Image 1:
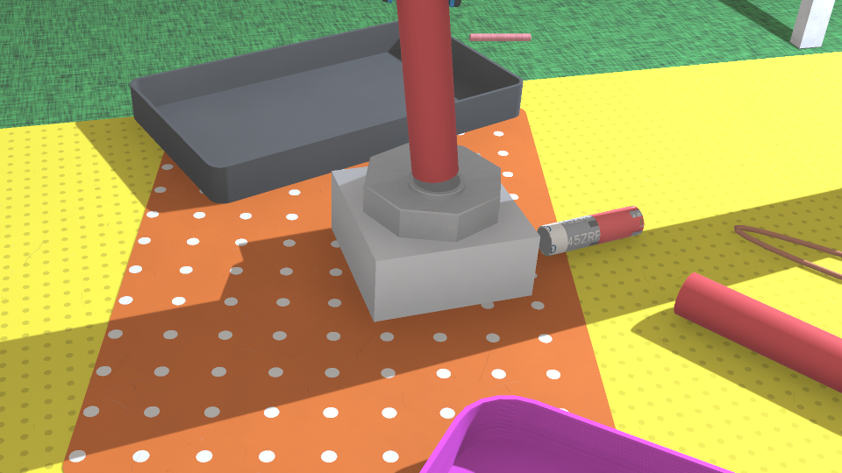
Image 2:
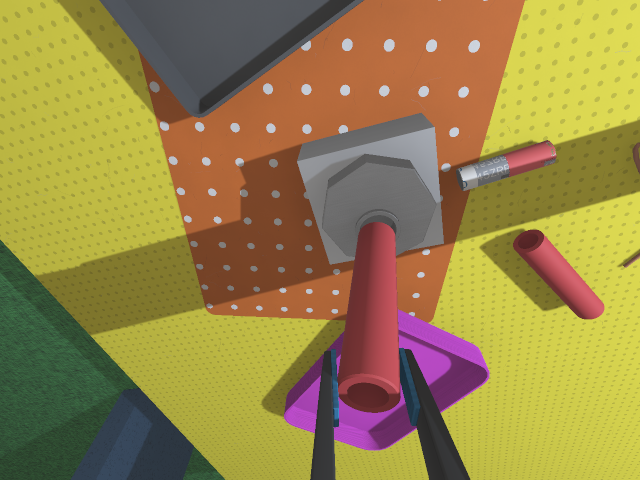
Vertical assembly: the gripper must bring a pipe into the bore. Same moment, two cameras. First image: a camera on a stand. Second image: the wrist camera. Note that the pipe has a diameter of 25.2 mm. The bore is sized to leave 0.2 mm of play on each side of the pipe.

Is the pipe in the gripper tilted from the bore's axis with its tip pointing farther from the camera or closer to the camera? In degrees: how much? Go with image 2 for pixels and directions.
farther, 2°

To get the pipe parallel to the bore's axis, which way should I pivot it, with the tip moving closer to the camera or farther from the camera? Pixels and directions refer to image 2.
closer

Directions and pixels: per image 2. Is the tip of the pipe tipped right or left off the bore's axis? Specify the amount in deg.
right, 7°

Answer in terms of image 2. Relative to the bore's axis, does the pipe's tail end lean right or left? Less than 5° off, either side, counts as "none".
left

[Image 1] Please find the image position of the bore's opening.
(436, 179)

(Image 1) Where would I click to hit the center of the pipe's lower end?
(435, 170)

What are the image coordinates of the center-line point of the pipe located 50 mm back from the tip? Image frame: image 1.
(428, 85)

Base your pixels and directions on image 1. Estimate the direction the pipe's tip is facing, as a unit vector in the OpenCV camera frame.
[0.07, 0.82, 0.57]

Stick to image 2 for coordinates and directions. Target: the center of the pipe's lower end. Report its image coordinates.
(376, 237)

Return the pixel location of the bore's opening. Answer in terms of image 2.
(377, 231)

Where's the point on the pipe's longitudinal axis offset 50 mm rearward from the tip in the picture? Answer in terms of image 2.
(373, 286)

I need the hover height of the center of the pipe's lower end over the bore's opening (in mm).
6.5 mm

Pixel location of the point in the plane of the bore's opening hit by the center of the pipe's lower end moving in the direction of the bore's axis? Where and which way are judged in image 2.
(375, 232)

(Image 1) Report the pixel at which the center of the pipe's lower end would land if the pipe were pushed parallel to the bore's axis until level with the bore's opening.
(434, 180)
